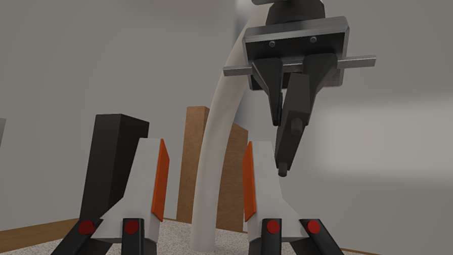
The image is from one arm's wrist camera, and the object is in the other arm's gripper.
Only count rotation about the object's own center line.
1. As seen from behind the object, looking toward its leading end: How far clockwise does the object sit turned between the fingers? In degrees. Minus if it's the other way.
-13

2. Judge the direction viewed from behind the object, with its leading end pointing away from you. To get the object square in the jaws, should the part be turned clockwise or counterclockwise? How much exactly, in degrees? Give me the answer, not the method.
13° clockwise
